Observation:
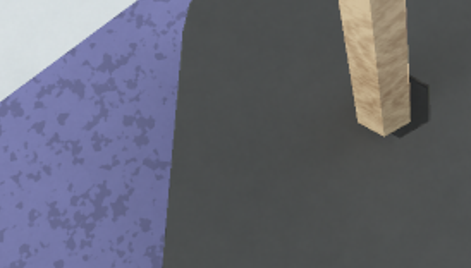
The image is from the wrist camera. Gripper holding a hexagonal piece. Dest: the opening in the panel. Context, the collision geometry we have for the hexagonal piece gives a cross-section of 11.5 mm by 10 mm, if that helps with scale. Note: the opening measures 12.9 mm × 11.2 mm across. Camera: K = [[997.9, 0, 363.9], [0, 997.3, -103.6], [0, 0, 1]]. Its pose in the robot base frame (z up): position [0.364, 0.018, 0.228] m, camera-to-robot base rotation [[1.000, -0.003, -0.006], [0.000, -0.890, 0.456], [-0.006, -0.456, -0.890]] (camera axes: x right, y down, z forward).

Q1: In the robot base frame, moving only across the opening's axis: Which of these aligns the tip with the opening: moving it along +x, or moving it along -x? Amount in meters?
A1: +x, 0.0029 m
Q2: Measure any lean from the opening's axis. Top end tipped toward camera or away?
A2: away
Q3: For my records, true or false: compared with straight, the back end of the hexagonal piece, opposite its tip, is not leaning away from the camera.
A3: False
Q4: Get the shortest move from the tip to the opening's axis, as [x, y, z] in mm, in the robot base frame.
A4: [2.9, 1.2, 0.0]
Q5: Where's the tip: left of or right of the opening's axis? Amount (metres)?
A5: left, 0.0028 m
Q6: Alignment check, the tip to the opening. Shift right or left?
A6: right
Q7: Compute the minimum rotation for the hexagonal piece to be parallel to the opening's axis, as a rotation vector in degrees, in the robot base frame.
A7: [8, 3, 0]
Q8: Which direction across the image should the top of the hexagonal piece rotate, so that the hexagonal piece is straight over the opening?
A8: Right
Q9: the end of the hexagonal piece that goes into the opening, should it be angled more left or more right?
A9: left
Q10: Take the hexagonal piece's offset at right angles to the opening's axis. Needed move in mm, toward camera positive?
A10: -1.4 mm
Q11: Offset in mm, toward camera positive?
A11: 1.4 mm
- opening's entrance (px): (399, 103)
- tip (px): (384, 107)
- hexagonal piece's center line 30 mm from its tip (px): (376, 35)
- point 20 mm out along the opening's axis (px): (402, 71)
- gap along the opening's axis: 0.0009 m
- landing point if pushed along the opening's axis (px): (384, 109)
